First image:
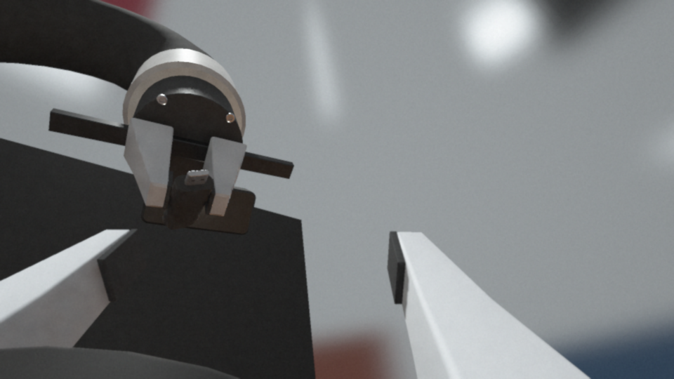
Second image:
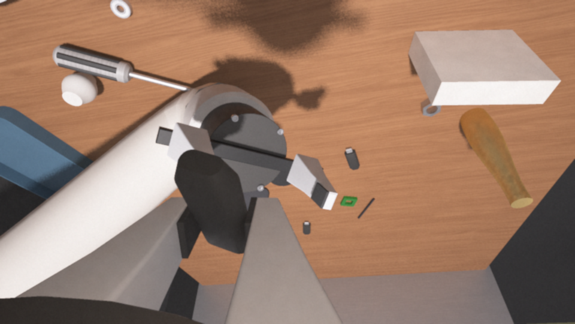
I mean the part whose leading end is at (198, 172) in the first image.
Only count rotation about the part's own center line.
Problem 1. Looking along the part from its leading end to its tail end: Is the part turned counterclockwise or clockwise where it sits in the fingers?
Counterclockwise
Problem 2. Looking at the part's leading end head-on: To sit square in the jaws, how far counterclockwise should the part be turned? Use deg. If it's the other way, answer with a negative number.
-19
